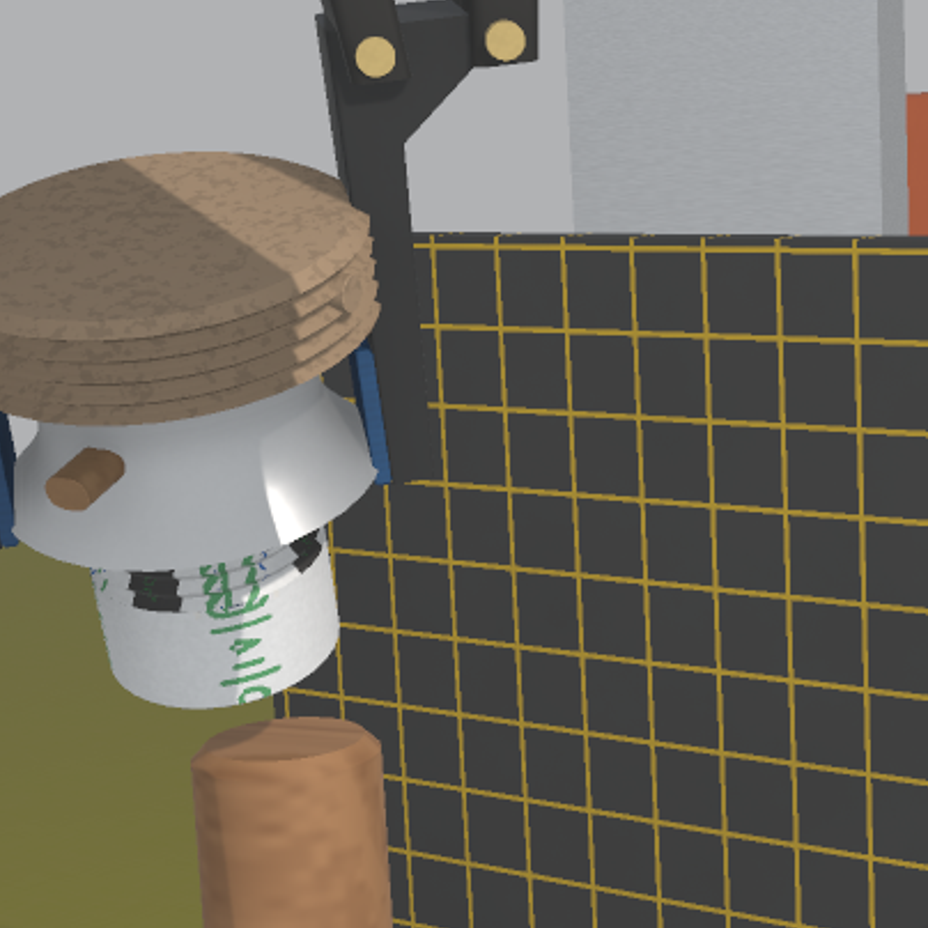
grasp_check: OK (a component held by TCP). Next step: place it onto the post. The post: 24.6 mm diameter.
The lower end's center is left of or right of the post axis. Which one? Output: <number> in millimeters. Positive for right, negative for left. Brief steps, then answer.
Lower end at (226, 642), post at (285, 738)
Gap along the axis ≈ 14.1 mm
Pushed straight on, it lands at (233, 748)
Its miss has a component of 52.2 px left
Scale that way ≈ 7.87 px/mm
Offset = 52.2 / 7.87 = 6.6 mm
Final answer: -6.6

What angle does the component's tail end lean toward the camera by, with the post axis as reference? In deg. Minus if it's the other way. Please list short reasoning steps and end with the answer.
If it were straight, the component would be seen about 77° from end-on
It's seen about 57° from end-on
Its tail end leans 77 - 57 = 20° toward the camera, so its lower end points away from the camera
Final answer: +20
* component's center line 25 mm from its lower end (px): (195, 475)
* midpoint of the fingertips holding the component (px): (198, 494)
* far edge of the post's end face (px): (283, 718)
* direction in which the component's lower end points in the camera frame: [0.03, 0.86, 0.51]
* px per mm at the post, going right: 7.8
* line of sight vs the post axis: 74 degrees
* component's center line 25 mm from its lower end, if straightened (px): (211, 450)
